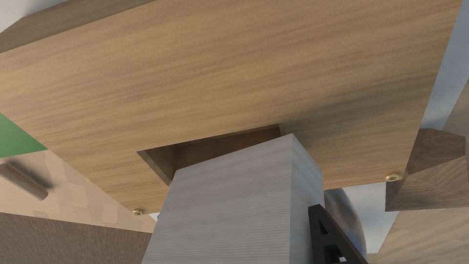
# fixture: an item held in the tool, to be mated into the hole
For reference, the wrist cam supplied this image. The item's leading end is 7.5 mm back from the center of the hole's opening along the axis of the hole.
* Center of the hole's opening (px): [217, 159]
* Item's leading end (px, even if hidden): [243, 168]
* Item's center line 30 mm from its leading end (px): [230, 243]
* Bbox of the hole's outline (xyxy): [142, 126, 288, 184]
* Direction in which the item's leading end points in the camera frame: [0.17, -0.74, 0.65]
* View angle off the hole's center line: 53.4°
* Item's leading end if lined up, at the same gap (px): [216, 173]
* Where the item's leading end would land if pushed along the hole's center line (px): [242, 154]
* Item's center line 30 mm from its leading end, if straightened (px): [244, 243]

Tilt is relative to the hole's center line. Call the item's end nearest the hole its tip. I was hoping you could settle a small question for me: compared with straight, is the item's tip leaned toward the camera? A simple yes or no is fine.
Yes

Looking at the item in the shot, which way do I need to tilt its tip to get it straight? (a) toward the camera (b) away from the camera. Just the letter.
b

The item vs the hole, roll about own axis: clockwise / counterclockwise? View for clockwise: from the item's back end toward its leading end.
Counterclockwise

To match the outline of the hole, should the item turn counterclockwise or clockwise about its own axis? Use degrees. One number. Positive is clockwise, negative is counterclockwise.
20.4

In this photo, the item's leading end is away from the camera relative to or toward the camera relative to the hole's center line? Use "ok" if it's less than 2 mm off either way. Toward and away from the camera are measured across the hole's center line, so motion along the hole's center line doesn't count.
Toward

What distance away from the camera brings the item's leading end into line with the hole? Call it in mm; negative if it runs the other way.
4.0
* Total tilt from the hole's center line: 9.6°
